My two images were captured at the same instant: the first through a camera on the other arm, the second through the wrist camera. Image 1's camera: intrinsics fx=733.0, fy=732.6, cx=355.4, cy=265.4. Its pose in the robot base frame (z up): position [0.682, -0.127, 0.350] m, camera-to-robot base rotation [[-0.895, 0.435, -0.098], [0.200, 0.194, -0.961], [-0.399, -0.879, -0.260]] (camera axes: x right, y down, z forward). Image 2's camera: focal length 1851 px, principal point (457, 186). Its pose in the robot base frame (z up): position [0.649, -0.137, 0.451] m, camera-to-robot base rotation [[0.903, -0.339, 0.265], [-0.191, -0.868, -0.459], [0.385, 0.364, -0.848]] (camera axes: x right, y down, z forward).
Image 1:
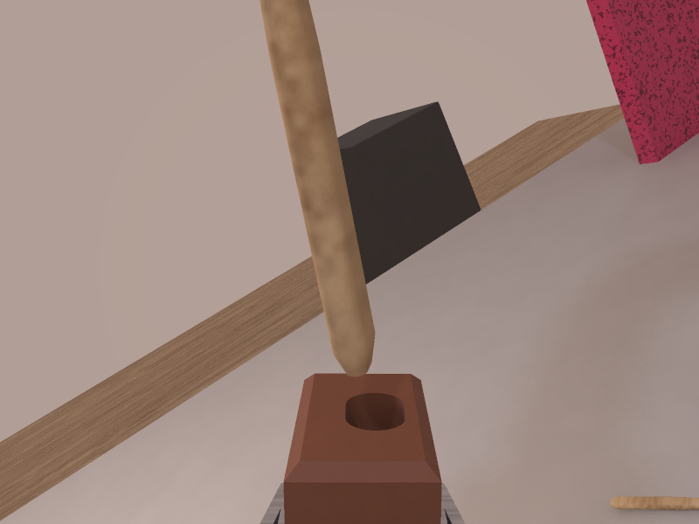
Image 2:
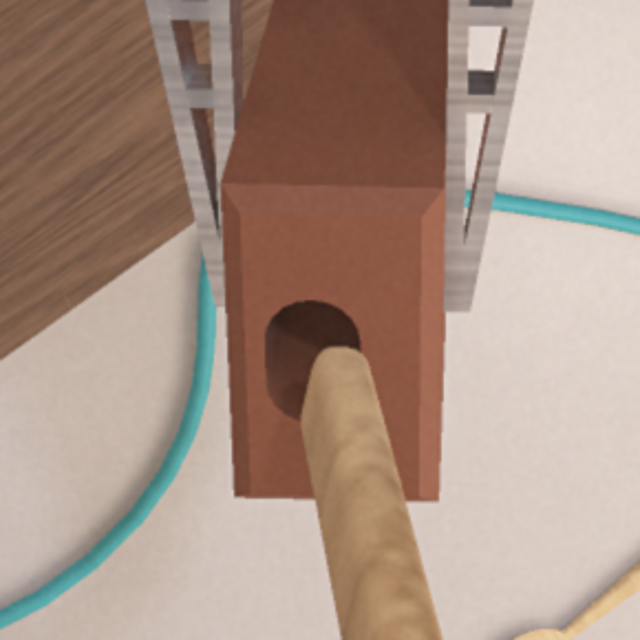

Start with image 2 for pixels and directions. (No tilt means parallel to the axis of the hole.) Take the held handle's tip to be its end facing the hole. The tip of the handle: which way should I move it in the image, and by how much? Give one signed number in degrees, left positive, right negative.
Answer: -10°

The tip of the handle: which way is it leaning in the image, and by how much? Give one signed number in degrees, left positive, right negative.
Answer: 10°

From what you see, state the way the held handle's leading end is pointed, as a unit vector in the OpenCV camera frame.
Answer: [-0.17, -0.38, 0.91]

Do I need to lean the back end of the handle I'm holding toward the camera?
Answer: No.

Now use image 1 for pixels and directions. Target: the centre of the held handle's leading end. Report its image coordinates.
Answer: (359, 367)

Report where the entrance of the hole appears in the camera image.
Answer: (375, 410)

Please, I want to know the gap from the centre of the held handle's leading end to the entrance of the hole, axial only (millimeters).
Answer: 8.7 mm

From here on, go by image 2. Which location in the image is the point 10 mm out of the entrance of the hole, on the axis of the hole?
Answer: (303, 419)

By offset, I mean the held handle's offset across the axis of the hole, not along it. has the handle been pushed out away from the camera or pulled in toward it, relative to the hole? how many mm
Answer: pulled in toward the camera, 4.3 mm

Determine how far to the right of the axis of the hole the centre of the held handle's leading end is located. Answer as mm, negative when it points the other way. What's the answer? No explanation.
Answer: 1.8

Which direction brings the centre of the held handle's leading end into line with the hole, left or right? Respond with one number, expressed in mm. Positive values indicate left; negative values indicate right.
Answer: 1.8

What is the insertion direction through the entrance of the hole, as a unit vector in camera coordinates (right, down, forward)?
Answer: [0.01, -0.44, 0.90]

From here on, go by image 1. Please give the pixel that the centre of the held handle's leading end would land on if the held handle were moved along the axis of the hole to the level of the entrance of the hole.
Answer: (359, 421)

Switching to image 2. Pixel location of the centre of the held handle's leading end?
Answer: (330, 375)

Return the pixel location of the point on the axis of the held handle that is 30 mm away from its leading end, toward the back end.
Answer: (371, 557)

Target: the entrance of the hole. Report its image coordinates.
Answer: (312, 362)

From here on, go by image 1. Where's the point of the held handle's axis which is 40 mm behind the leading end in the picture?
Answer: (304, 98)

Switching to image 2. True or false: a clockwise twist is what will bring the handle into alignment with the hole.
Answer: False

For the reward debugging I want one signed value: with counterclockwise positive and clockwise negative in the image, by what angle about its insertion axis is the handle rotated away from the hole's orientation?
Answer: -13°

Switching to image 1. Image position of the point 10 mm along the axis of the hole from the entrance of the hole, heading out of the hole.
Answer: (375, 350)

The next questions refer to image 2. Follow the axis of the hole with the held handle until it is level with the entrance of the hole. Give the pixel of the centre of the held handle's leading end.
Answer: (337, 327)
